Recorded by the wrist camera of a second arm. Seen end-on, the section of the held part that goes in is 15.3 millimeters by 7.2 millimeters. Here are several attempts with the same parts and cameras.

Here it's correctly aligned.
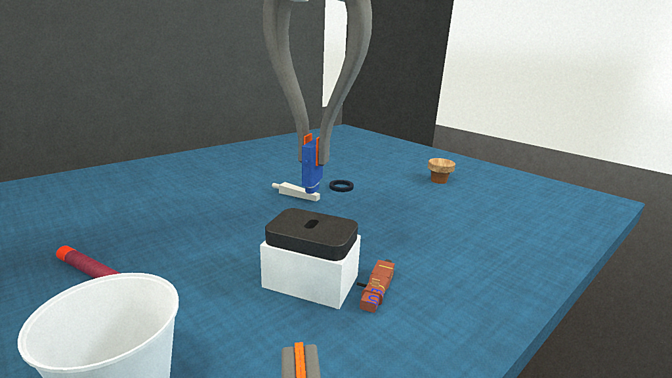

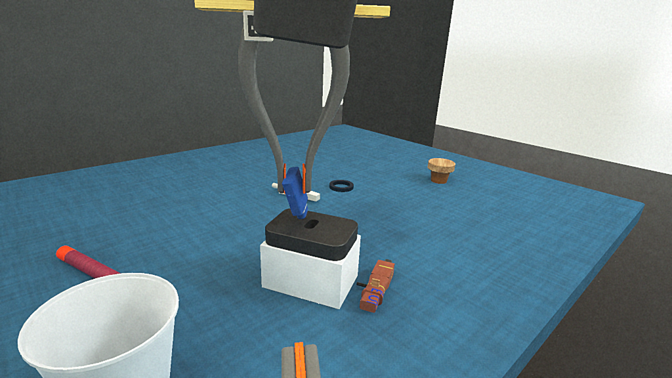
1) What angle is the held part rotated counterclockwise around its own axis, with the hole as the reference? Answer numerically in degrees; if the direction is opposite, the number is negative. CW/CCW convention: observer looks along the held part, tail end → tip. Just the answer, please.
10
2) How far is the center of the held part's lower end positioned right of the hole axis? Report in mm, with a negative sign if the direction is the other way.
-7.0
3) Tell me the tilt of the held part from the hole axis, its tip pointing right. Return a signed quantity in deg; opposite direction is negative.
15
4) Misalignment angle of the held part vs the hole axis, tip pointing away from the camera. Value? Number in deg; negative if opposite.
10
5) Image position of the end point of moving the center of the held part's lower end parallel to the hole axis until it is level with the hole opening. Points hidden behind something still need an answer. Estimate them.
[302, 218]
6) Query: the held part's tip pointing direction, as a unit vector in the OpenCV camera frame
[0.22, 0.82, 0.53]
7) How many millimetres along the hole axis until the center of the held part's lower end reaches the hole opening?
4.4 mm

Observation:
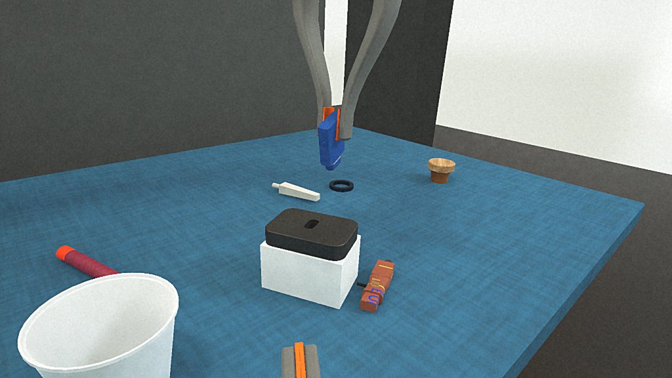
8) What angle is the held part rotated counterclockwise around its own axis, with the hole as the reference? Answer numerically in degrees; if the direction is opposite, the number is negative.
-8
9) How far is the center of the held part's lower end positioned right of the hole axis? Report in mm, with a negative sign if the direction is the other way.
14.8
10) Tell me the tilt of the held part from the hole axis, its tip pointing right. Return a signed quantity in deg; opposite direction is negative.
5
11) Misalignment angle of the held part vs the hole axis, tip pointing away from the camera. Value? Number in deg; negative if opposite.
18
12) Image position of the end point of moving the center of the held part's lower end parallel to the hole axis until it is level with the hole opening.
[330, 227]
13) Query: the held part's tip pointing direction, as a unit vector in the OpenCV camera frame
[0.05, 0.76, 0.65]
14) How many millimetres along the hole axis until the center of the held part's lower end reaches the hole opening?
51.0 mm
